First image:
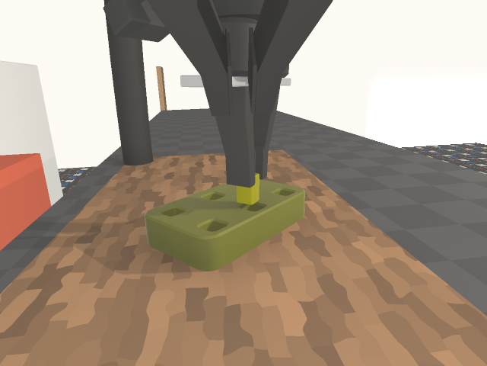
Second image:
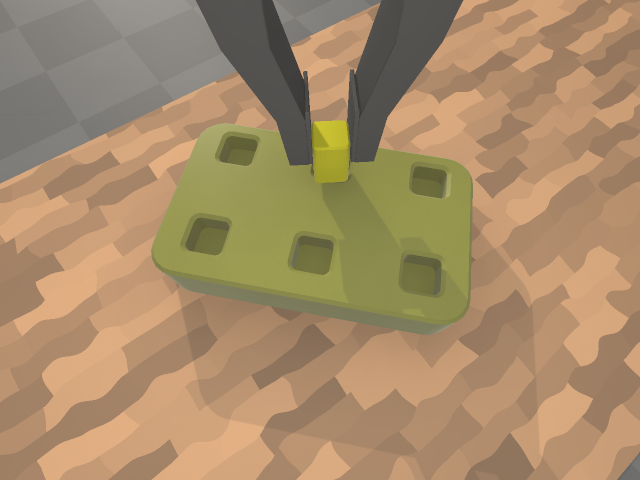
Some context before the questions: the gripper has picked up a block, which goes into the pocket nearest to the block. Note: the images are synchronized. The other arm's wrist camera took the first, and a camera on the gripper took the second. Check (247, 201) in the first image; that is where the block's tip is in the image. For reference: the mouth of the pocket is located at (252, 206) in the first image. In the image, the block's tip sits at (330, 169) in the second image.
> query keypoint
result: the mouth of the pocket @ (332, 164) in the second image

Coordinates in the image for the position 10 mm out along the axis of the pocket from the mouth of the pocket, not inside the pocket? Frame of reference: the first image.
(252, 193)
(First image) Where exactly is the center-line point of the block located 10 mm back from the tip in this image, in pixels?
(248, 189)
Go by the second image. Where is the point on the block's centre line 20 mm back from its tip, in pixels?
(330, 136)
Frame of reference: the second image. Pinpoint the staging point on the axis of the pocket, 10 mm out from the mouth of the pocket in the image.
(333, 149)
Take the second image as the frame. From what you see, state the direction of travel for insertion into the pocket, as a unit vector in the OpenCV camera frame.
[-0.02, 0.41, 0.91]
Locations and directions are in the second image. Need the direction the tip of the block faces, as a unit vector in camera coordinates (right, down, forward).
[-0.01, 0.44, 0.90]
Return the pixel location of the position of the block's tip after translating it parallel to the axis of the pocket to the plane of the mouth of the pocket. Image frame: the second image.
(330, 173)
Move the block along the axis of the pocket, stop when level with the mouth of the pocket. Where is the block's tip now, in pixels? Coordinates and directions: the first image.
(248, 204)
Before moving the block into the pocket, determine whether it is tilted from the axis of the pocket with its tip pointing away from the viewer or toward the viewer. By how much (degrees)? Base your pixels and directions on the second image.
toward, 2°
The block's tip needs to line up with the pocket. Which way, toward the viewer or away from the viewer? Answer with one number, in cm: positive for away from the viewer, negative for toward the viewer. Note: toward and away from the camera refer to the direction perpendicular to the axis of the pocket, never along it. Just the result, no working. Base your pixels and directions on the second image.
0.49
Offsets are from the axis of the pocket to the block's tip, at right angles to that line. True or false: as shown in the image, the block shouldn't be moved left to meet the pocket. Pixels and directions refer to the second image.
True
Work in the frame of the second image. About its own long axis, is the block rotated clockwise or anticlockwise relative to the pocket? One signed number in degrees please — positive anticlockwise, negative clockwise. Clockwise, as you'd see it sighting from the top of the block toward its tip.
14
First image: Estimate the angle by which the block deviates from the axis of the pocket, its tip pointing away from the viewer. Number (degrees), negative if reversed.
0
